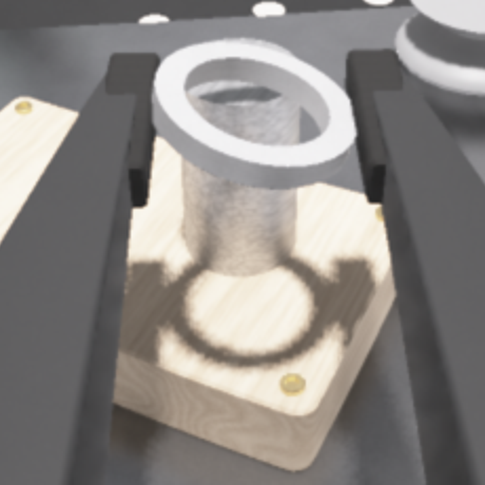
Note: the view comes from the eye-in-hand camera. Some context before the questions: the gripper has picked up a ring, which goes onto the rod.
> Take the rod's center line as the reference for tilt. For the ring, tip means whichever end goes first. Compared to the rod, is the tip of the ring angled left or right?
Left.
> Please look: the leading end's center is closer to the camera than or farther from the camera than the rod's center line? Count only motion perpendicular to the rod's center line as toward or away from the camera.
closer
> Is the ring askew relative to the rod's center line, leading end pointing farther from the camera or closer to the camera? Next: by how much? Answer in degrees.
0°
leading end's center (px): [250, 123]
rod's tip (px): [238, 70]
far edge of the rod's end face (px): [238, 38]
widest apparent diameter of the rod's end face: 125 px
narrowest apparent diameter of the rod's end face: 67 px
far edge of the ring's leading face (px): [249, 69]
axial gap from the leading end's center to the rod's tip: 4.1 mm
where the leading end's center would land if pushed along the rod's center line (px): [250, 143]
